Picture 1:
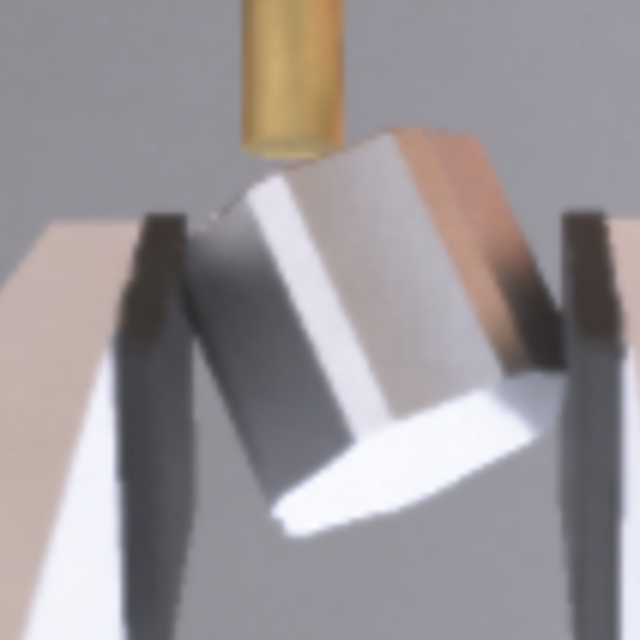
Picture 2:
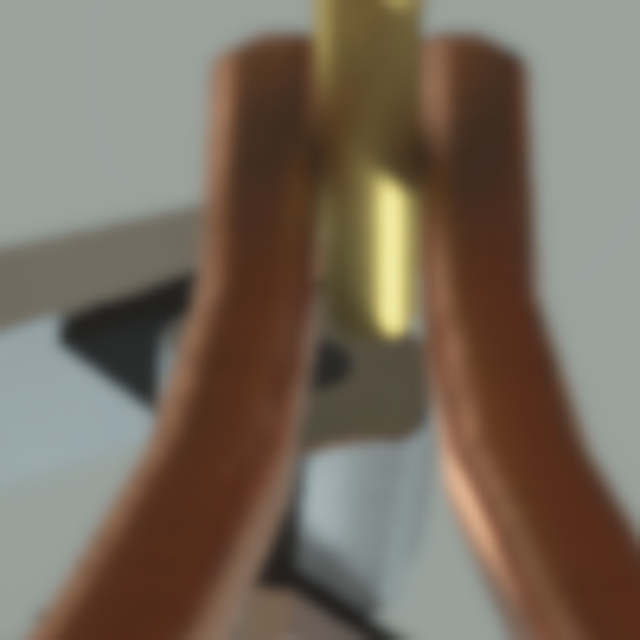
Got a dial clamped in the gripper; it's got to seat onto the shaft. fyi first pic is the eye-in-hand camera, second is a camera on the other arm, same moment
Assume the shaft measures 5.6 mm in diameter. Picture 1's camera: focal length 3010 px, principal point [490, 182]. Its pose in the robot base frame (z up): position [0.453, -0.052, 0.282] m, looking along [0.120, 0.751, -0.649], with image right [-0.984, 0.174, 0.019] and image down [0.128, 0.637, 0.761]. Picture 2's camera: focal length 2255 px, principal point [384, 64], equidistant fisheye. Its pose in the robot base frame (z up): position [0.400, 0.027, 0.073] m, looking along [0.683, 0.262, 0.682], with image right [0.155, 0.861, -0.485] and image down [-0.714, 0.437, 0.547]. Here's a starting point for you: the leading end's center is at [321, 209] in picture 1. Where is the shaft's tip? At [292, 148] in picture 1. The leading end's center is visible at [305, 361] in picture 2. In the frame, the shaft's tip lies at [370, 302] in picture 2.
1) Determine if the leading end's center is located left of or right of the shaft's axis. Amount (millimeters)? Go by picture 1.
Right, 2 mm
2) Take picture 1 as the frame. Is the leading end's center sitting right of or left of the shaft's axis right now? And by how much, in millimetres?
Right, 2 mm
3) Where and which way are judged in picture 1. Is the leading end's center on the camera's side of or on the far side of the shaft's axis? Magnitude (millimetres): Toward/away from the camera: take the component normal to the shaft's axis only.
Camera's side, 4 mm
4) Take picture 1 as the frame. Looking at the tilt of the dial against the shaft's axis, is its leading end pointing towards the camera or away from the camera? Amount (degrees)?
Away, 8°
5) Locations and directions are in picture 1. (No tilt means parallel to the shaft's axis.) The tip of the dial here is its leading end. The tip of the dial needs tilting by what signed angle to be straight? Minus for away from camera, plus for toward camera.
+8°
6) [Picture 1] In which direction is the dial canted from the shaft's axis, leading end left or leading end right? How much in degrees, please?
Left, 23°
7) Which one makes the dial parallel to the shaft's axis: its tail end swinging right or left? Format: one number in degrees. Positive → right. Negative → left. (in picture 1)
-23
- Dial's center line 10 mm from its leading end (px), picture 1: [397, 377]
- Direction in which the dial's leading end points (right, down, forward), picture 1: [-0.41, -0.86, 0.29]
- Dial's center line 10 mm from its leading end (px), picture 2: [290, 487]
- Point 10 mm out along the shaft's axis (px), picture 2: [371, 384]
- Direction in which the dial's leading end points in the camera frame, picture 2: [0.12, -0.88, -0.46]
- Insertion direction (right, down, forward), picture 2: [0.00, -0.62, -0.79]
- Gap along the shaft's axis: 4 mm
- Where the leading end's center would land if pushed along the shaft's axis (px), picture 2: [304, 326]
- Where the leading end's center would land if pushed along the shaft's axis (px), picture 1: [321, 132]
